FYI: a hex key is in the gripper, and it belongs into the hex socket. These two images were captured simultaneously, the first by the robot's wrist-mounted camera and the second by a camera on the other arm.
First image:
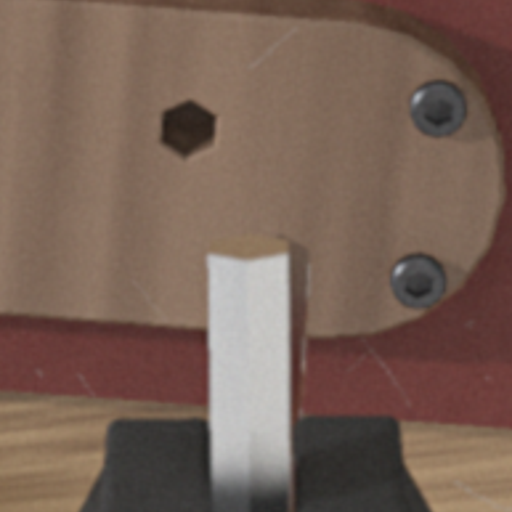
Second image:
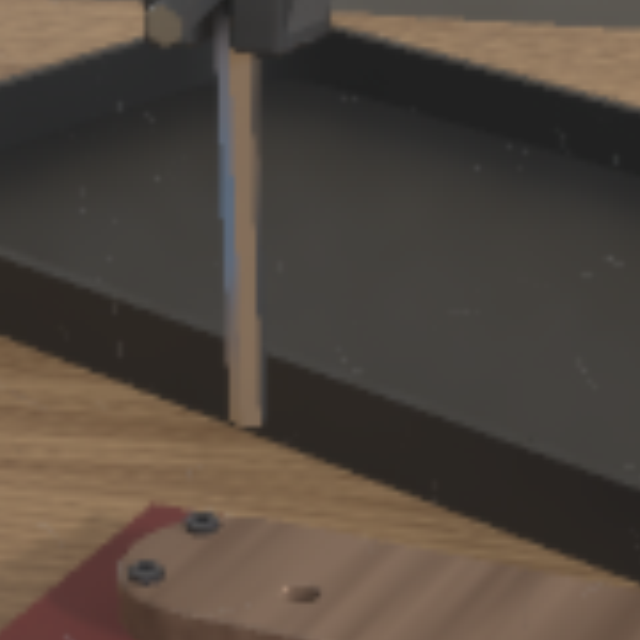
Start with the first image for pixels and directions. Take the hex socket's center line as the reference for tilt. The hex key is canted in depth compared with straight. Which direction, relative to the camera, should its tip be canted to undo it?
Toward the camera
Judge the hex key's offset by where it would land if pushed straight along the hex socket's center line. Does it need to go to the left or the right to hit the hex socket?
left
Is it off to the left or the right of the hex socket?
right
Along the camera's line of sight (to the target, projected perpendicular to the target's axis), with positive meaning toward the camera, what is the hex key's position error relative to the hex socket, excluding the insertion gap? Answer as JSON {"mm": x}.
{"mm": -2.1}
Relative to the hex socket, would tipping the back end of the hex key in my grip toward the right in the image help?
Yes
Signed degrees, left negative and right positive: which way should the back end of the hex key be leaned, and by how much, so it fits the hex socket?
+3°
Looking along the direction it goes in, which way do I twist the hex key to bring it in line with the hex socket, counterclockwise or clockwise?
Twist it 6° clockwise.
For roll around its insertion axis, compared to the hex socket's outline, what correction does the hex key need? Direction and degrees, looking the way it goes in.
Clockwise 6°
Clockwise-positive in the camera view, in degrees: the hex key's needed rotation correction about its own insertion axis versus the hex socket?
6°
